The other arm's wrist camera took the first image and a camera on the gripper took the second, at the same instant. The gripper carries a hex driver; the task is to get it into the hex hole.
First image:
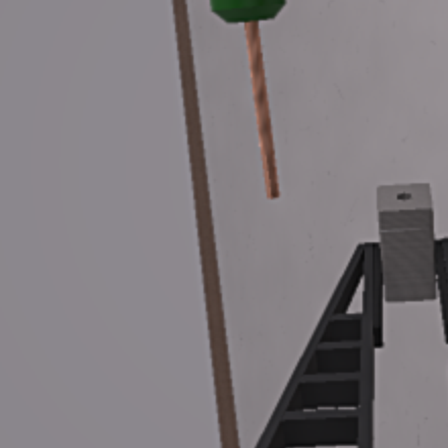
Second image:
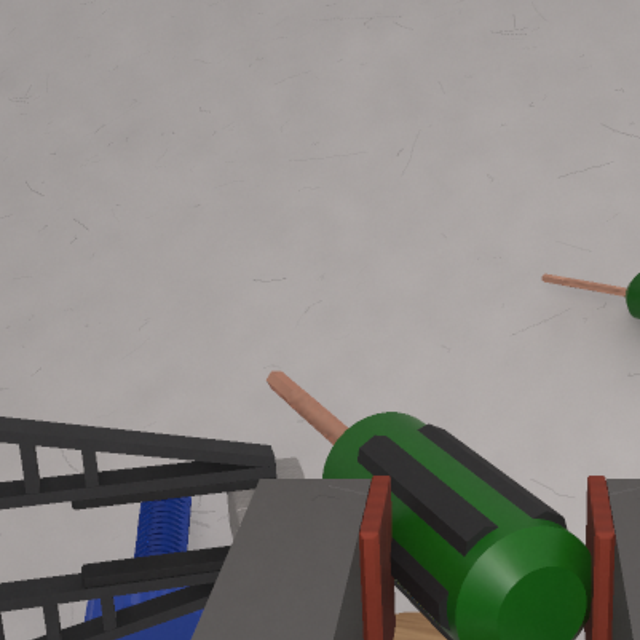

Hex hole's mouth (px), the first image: [404, 196]
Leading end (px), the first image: [273, 197]
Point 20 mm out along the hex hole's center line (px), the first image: [398, 112]
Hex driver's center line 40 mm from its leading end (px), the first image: [250, 16]
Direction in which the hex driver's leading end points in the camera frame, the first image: [0.09, 0.97, 0.23]
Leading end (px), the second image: [275, 379]
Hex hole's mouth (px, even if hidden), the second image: [282, 552]
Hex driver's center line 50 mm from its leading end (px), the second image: [409, 496]
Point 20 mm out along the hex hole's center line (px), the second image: [300, 612]
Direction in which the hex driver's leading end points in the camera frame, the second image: [-0.46, -0.32, 0.83]
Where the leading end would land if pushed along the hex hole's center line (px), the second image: [274, 375]
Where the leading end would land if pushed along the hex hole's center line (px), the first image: [274, 203]

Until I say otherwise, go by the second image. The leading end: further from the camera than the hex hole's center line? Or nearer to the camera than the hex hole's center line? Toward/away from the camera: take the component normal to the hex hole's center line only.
Nearer

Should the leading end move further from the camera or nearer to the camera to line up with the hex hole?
Further

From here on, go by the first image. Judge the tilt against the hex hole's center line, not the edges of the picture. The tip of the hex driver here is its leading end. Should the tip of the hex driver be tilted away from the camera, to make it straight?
Yes

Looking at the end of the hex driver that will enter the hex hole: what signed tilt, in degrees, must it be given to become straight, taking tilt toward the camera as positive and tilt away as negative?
-11°

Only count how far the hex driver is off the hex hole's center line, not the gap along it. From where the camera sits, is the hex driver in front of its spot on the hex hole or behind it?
behind
